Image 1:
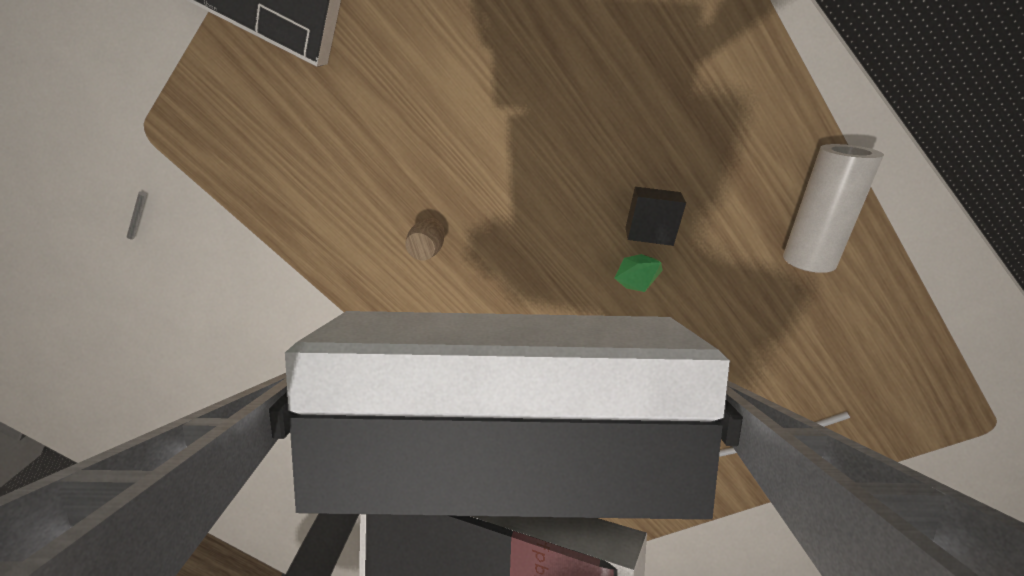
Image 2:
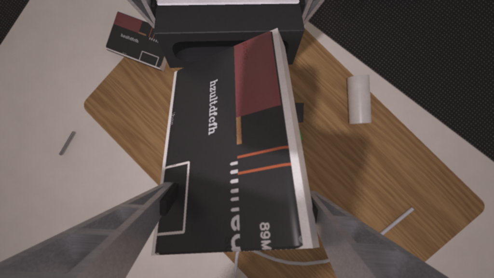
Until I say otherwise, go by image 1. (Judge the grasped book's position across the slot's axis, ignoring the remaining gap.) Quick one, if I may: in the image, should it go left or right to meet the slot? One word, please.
right
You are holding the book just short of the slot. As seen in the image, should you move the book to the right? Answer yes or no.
Yes
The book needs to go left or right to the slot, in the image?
Right
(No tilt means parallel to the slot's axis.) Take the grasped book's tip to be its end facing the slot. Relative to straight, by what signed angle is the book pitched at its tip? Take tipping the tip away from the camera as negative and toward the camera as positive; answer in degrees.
-6°
